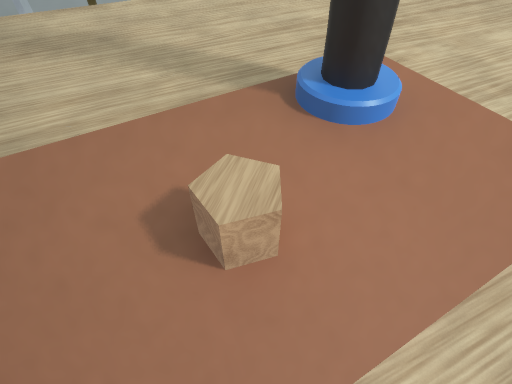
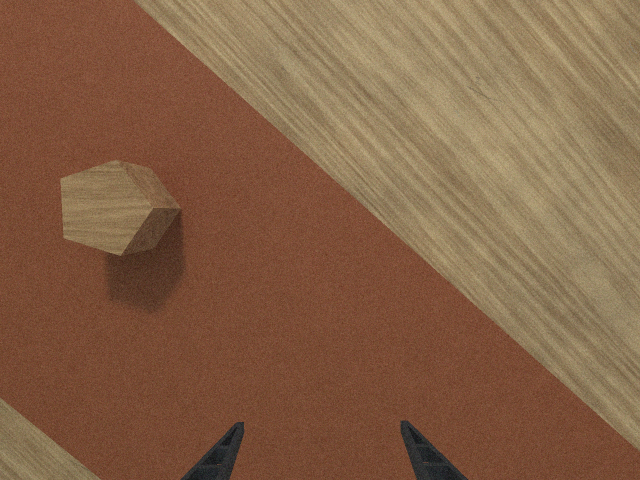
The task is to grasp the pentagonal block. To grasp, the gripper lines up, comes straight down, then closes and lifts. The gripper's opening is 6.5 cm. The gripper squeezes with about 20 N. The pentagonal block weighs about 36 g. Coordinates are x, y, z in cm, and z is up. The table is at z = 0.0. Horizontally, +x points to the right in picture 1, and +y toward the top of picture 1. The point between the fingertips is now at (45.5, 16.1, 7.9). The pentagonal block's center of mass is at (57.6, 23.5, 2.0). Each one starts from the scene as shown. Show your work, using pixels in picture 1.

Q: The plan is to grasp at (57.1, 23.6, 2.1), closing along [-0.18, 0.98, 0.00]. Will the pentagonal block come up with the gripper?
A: Open fingertips: (224, 168) and (239, 262)
Their height above the table: 2.1 cm
Way in: clear.
The fingers overlap it by 1.9 cm from their tips.
Width at the pads: 4.5 cm
Once gripped, the pads press on it head-on.
Weight: about 36 g
Center of mass: (240, 211), 0.6 cm horizontally from the middle of where it's gripped
The pads can hold that.
Answer: Yes

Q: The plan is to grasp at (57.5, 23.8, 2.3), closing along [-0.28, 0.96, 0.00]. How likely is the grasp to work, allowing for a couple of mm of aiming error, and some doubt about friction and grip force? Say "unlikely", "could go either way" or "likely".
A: Open fingertips: (225, 164) and (255, 254)
Their height above the table: 2.3 cm
Way in: clear.
The fingers overlap it by 1.7 cm from their tips.
Width at the pads: 4.5 cm
Once gripped, the pads press on it head-on.
Weight: about 36 g
Center of mass: (240, 211), 0.3 cm horizontally from the middle of where it's gripped
The pads can hold that.
Answer: likely

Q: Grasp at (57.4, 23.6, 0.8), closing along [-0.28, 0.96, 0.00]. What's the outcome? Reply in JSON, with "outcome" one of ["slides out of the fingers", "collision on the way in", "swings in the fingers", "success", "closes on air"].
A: Open fingertips: (226, 183) and (254, 272)
Their height above the table: 0.8 cm
Way in: clear.
The fingers overlap it by 3.2 cm from their tips.
Width at the pads: 4.5 cm
Once gripped, the pads press on it head-on.
Weight: about 36 g
Center of mass: (240, 211), 0.3 cm horizontally from the middle of where it's gripped
The pads can hold that.
Answer: {"outcome": "success"}

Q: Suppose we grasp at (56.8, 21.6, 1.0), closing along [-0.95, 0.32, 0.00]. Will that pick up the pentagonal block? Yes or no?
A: Open fingertips: (168, 235) and (285, 269)
Their height above the table: 1.0 cm
Way in: clear.
The fingers overlap it by 3.0 cm from their tips.
They meet a corner or a slope.
That's too steep for friction to hold.
Answer: No

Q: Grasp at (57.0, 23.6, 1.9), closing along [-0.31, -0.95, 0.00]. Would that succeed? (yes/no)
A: Open fingertips: (202, 262) and (248, 171)
Their height above the table: 1.9 cm
Way in: clear.
The fingers overlap it by 2.1 cm from their tips.
Width at the pads: 4.2 cm
Once gripped, the pads press on it about 20° from head-on.
Weight: about 36 g
Center of mass: (240, 211), 0.7 cm horizontally from the middle of where it's gripped
The pads can hold that.
Answer: yes
